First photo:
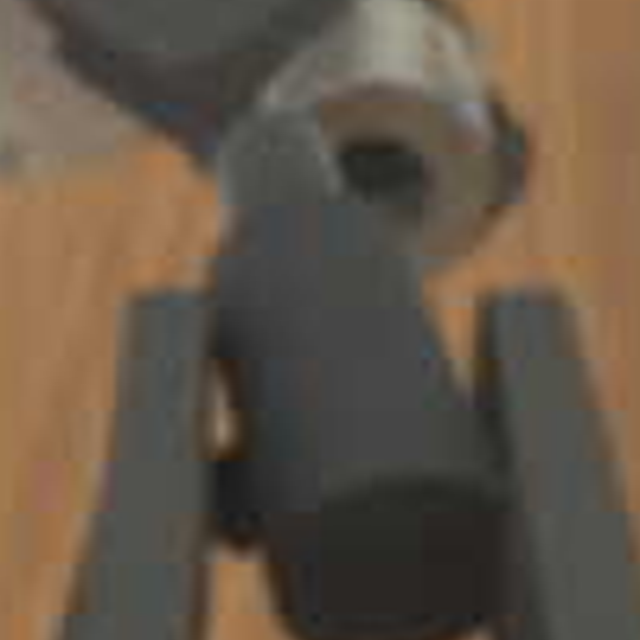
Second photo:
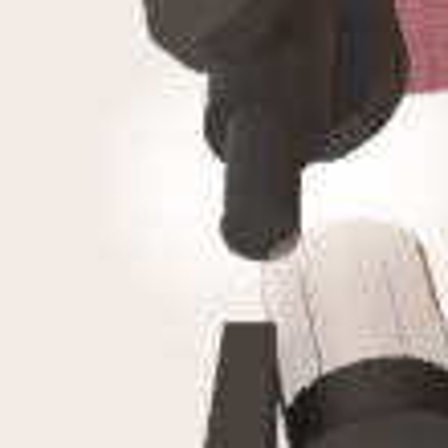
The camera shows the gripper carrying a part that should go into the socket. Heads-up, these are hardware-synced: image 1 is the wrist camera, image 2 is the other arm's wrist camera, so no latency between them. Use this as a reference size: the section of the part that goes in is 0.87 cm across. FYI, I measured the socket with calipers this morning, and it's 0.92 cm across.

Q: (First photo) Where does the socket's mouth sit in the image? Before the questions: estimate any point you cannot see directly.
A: [375, 190]

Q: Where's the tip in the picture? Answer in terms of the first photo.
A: [271, 158]

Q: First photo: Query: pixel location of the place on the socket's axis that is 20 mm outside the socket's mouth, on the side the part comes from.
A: [383, 320]

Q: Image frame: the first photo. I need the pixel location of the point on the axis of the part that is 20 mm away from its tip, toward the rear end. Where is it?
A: [316, 311]

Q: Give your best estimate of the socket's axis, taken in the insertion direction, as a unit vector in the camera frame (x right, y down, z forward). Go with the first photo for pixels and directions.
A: [0.00, -0.47, 0.88]

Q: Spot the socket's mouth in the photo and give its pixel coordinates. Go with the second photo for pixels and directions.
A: [343, 272]

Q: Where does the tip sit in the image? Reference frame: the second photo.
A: [260, 235]

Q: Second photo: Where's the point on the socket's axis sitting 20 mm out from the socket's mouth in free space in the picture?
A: [313, 140]

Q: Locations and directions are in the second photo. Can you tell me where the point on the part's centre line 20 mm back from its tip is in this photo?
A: [267, 112]

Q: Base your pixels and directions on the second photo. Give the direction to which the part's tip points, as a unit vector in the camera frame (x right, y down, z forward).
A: [-0.01, 0.75, -0.66]

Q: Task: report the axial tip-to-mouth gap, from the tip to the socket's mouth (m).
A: 0.0038

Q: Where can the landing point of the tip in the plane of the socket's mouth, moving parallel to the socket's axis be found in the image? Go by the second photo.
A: [265, 262]

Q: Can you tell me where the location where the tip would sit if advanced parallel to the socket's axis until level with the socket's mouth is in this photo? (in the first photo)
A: [271, 137]

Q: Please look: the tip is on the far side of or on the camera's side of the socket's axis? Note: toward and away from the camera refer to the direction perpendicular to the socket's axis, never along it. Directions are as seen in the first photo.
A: Camera's side

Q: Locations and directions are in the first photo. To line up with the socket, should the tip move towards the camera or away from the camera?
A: Away

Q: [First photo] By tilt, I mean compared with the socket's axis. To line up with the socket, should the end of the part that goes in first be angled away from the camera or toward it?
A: away

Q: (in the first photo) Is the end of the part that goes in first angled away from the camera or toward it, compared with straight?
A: toward

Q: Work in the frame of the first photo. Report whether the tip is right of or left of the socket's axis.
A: Left

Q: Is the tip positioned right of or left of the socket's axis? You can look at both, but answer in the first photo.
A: Left

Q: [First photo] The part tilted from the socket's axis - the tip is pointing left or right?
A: Left

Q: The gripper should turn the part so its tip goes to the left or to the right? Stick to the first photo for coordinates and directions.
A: So the tip goes to the right.
